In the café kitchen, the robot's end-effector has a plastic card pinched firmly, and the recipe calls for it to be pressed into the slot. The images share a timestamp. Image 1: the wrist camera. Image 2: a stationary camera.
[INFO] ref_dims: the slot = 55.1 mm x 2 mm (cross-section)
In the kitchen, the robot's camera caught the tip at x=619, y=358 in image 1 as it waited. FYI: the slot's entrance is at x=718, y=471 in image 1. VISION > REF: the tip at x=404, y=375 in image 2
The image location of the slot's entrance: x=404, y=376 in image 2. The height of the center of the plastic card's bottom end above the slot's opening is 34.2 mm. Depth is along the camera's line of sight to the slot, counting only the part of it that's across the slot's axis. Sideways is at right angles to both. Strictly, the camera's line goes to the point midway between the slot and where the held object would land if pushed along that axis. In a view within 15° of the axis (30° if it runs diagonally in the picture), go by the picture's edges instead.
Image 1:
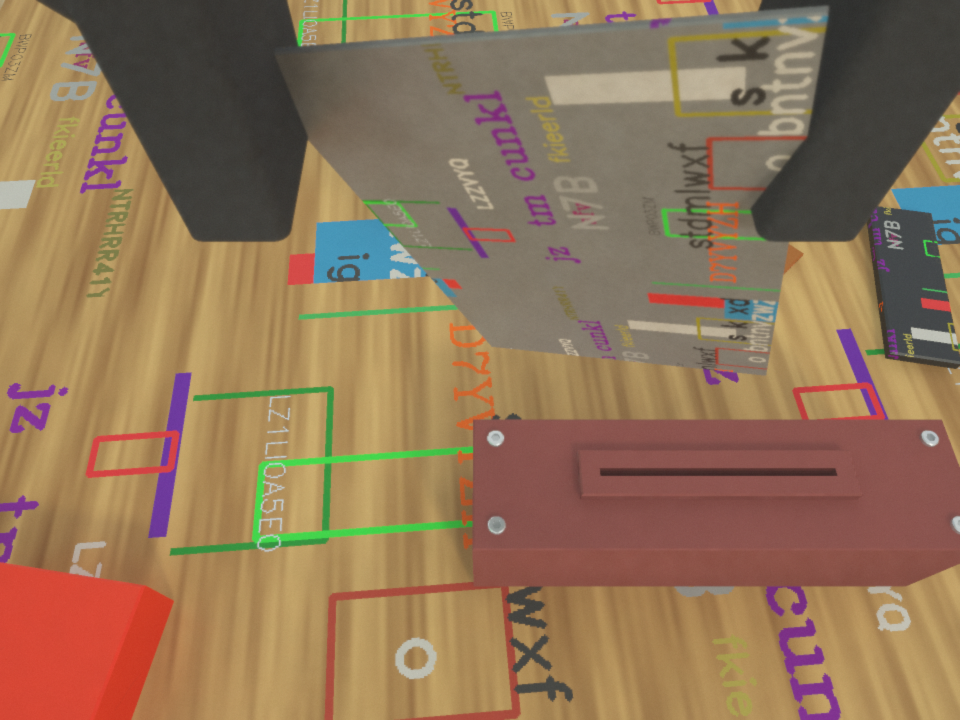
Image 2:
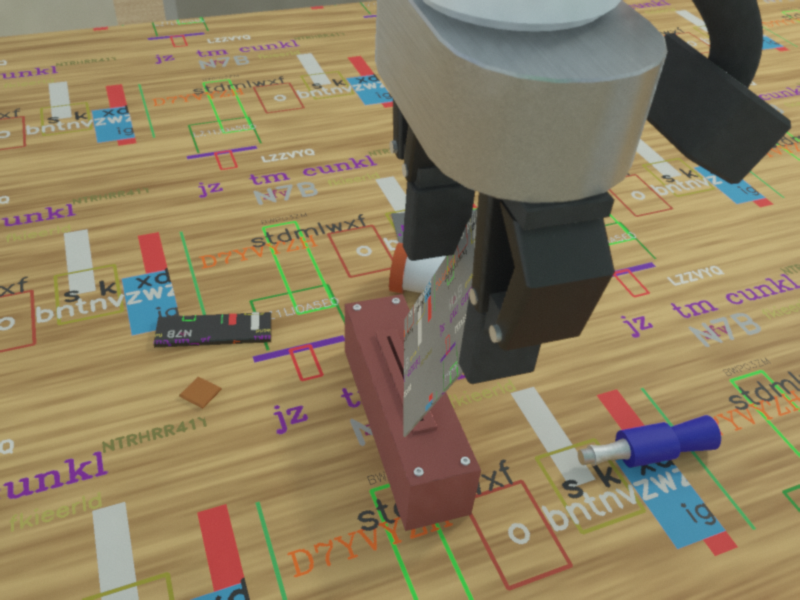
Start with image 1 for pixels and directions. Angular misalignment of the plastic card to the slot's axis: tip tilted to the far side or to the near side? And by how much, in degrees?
Far side, 19 deg
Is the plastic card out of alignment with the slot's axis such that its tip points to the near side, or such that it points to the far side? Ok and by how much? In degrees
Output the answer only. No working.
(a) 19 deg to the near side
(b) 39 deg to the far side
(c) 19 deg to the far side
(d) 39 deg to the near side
c
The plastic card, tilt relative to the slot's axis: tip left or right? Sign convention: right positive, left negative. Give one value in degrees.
+10
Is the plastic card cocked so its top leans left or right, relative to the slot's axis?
Left
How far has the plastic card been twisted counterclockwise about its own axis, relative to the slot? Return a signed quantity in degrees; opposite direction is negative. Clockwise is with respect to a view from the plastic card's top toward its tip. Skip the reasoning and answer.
-15
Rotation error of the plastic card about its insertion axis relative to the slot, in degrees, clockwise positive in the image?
+15
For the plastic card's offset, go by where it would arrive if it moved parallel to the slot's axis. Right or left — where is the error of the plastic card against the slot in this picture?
Left
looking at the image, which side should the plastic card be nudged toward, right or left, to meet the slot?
right
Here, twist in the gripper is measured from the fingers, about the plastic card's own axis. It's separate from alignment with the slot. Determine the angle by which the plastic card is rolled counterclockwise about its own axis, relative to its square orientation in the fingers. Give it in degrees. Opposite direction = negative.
-13
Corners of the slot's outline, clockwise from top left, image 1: x=601, y=467, x=833, y=467, x=835, y=475, x=602, y=475
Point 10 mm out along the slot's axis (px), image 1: x=731, y=455
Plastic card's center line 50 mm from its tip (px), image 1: x=567, y=236
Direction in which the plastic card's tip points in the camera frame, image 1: [0.32, 0.32, 0.89]
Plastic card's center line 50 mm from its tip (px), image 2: x=447, y=318
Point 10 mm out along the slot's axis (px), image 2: x=405, y=362
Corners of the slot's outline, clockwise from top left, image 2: x=386, y=337, x=390, y=336, x=424, y=419, x=419, y=420
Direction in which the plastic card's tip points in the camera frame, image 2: [-0.31, 0.50, 0.81]
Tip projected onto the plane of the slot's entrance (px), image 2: x=400, y=426
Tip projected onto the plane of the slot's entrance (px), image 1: x=594, y=430
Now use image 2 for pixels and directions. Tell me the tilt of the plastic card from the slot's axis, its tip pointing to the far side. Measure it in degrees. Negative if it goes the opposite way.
+14
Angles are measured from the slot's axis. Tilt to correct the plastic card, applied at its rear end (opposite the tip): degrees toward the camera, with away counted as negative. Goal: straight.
-14°
